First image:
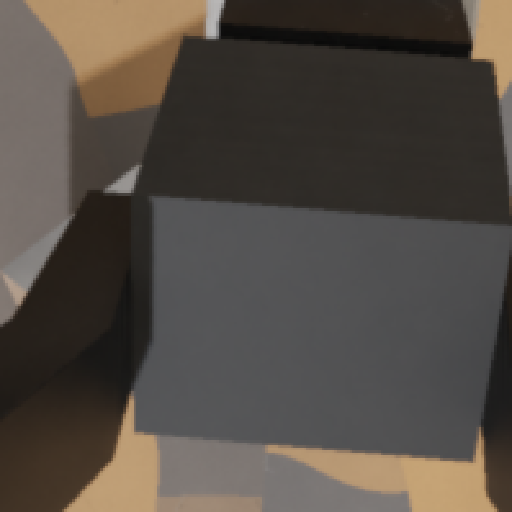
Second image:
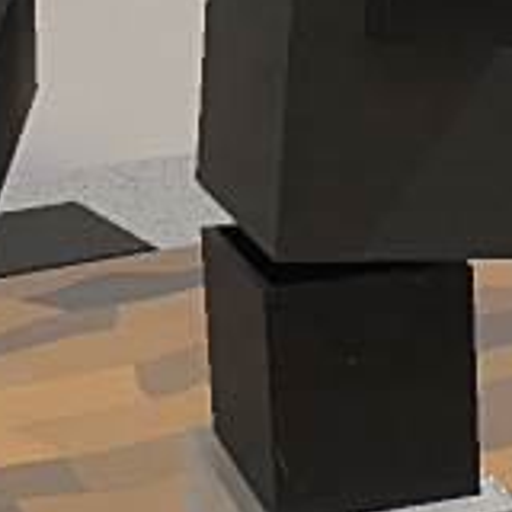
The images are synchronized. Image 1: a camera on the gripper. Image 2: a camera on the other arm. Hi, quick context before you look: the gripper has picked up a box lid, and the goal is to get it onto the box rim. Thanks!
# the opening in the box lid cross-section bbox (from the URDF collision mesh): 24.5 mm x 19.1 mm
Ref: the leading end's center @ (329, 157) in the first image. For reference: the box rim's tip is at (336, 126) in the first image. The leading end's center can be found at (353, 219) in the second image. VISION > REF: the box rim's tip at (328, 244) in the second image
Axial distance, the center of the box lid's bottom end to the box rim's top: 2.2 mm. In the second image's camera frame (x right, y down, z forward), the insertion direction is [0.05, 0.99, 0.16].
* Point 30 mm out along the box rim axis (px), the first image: (334, 265)
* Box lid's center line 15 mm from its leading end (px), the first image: (321, 239)
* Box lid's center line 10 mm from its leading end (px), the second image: (361, 110)
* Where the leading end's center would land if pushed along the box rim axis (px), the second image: (354, 243)
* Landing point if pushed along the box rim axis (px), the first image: (329, 148)

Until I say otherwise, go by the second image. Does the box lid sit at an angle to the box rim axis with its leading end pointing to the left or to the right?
Left

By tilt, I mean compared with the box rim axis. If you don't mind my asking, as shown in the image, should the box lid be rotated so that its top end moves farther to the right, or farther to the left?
Its top end should move 7° farther to the left.

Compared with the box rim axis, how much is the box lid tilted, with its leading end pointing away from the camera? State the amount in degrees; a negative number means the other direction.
-1

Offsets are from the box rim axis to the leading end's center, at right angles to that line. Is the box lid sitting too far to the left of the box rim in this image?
No
